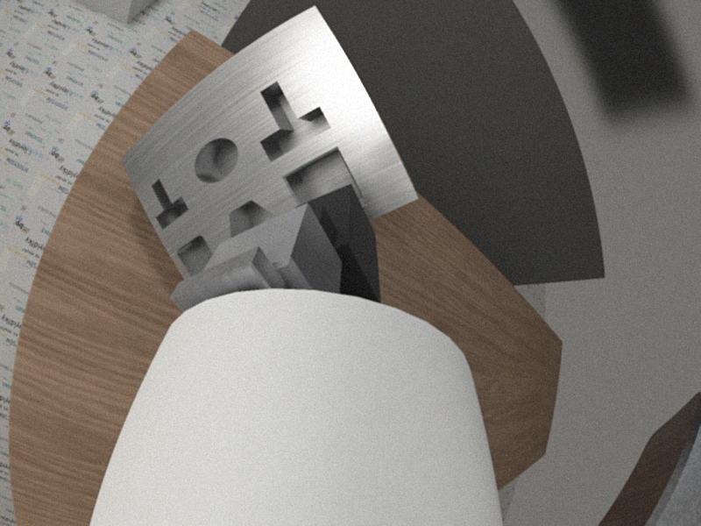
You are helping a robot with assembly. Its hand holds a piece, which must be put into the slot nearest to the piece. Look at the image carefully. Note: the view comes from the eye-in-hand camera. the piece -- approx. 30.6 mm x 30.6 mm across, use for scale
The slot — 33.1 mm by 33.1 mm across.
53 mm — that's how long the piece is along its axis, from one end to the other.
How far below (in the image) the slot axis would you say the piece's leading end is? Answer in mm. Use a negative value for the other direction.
13

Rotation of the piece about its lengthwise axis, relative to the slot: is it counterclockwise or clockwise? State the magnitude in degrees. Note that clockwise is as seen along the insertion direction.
clockwise, 3.8 deg
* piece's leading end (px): [336, 220]
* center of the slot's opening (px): [323, 190]
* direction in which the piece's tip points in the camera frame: [0.02, -0.59, 0.80]
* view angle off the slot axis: 14.8 deg
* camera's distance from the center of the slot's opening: 16.7 cm

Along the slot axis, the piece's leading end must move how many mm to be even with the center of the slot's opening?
Unclear from nearly end-on: roughly 2 to 19 mm. A look from the side would settle it.
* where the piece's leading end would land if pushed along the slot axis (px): [340, 214]
